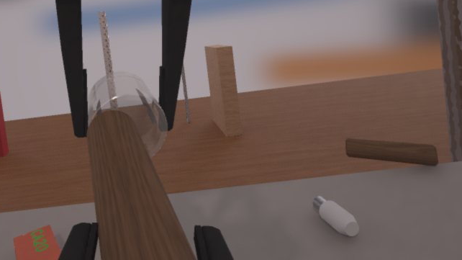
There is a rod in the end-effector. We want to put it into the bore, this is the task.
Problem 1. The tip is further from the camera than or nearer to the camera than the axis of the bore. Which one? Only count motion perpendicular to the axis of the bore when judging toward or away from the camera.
nearer

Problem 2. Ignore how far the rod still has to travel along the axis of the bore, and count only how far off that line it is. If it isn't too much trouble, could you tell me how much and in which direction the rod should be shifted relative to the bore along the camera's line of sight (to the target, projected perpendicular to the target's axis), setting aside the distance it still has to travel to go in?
3.3 mm away from the camera

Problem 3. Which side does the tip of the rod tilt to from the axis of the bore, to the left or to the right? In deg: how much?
2.3° left

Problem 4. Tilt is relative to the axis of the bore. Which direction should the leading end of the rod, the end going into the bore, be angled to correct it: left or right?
right
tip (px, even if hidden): [111, 131]
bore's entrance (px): [129, 131]
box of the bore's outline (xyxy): [99, 103, 158, 158]
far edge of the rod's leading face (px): [115, 148]
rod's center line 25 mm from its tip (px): [120, 164]
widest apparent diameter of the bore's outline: 60 px
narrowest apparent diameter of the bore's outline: 53 px
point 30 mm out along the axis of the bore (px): [141, 173]
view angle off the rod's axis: 28.6°
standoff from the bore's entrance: 1.5 mm
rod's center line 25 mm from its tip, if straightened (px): [117, 165]
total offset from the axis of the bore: 8.1 mm
